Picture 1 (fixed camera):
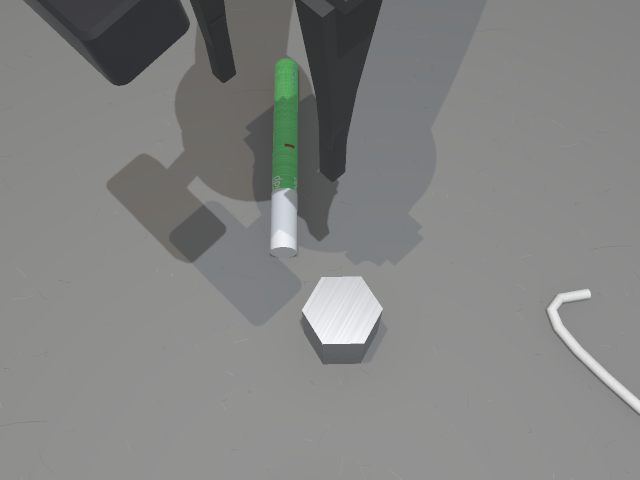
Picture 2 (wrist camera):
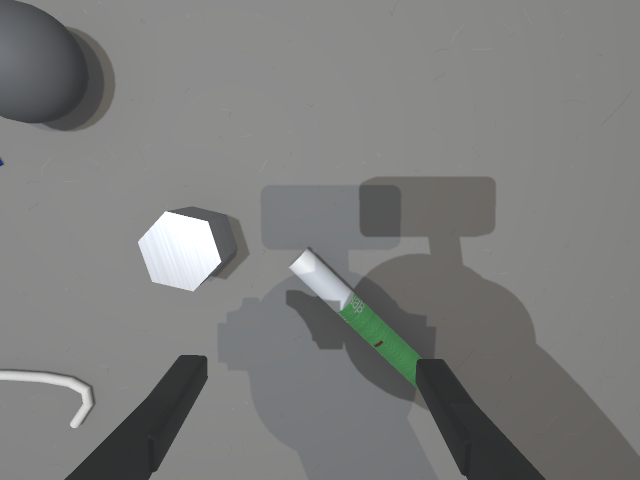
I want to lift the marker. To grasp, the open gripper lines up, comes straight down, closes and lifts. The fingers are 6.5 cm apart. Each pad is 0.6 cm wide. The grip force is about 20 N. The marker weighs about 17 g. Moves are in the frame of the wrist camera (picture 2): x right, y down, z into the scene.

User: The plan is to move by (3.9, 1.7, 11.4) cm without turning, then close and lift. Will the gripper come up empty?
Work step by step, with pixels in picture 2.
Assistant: Open fingertips: (327, 334) and (434, 336)
Their height above the table: 1.2 cm
Way in: clear.
The fingers overlap it by 0.4 cm from their tips.
They meet a corner or a slope.
That's too steep for friction to hold.
Answer: Yes.

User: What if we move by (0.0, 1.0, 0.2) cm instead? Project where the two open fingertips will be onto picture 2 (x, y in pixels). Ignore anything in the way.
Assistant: (209, 398) and (414, 401)

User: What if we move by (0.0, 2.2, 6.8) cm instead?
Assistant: (248, 366) and (381, 368)

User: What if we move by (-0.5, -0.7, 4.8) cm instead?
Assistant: (228, 314) and (377, 317)

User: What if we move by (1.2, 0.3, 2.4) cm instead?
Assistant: (258, 355) and (430, 357)
